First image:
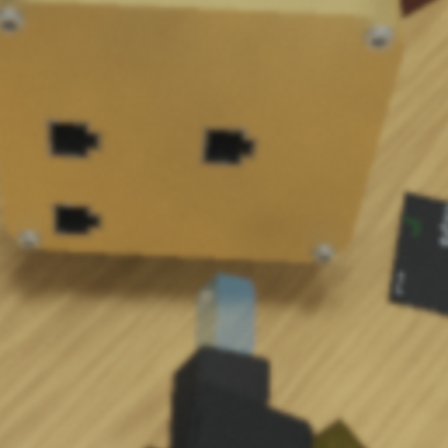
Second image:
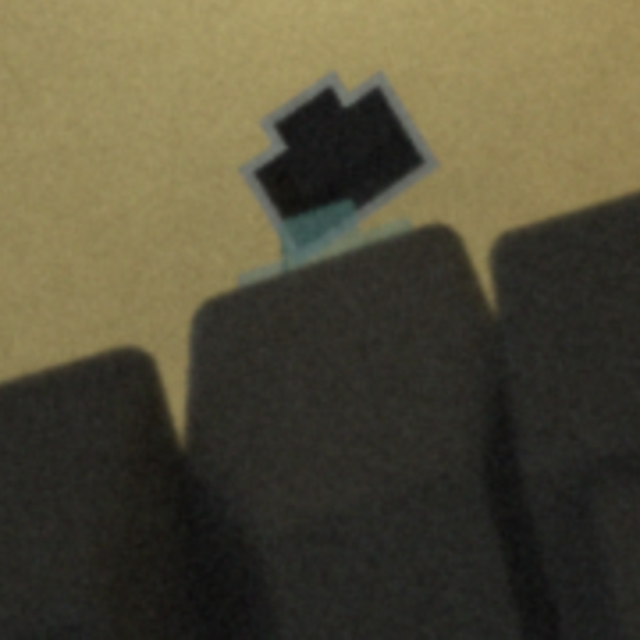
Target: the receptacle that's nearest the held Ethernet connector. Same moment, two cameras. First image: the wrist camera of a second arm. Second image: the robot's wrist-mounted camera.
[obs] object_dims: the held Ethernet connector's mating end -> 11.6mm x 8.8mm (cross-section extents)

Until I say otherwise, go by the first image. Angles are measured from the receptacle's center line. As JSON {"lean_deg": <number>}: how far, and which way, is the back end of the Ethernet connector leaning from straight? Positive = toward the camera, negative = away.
{"lean_deg": -3}
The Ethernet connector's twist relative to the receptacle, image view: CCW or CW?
CW
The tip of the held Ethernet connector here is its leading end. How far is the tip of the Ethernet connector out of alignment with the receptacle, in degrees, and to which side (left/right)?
2 degrees, right
